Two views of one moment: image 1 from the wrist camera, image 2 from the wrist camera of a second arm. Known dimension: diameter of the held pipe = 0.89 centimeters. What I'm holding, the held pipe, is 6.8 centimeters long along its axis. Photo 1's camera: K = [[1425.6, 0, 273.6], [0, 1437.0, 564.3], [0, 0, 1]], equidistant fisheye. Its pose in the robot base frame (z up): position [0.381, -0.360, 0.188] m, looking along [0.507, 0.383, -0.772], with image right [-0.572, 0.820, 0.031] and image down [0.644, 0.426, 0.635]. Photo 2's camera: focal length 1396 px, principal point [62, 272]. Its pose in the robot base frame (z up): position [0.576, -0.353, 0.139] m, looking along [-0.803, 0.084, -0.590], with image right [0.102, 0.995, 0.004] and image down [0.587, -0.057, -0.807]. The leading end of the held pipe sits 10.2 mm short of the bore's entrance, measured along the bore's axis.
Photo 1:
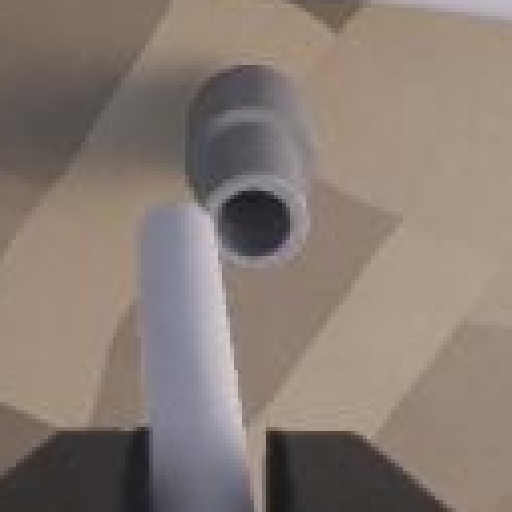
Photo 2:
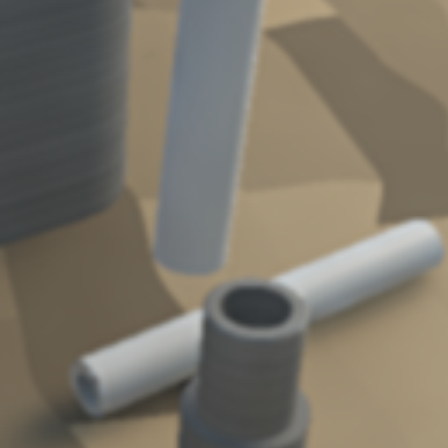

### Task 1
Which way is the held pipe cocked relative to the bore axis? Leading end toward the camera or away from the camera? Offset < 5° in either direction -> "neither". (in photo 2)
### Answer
neither

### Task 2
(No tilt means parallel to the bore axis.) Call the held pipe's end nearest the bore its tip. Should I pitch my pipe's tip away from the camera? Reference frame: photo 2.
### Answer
Yes.

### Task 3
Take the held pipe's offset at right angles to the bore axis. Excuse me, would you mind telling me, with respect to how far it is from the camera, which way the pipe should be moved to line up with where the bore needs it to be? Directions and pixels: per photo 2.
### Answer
Farther from the camera

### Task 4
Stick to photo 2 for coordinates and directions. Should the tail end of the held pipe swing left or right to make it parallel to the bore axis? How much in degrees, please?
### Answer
left, 3°

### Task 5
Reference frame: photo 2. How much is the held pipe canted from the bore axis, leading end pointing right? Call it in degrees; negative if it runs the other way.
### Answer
-3

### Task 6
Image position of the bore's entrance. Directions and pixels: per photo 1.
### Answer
[253, 223]

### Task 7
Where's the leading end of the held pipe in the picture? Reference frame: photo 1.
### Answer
[175, 237]

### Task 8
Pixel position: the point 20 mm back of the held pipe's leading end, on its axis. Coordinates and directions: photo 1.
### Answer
[183, 325]

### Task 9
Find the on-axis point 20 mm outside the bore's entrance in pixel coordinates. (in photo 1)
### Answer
[257, 304]

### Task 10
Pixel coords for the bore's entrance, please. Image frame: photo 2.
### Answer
[256, 306]

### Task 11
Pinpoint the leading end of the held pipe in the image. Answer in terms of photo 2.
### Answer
[189, 255]

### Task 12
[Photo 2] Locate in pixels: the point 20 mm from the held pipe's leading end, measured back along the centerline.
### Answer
[209, 103]

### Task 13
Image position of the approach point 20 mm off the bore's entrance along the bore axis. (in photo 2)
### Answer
[271, 171]

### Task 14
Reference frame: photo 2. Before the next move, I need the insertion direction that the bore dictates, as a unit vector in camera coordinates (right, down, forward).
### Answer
[0.00, 0.81, 0.59]

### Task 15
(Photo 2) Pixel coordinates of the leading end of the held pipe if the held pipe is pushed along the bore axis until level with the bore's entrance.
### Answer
[184, 322]

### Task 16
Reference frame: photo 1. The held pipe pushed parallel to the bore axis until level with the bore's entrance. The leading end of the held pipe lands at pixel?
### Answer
[177, 199]
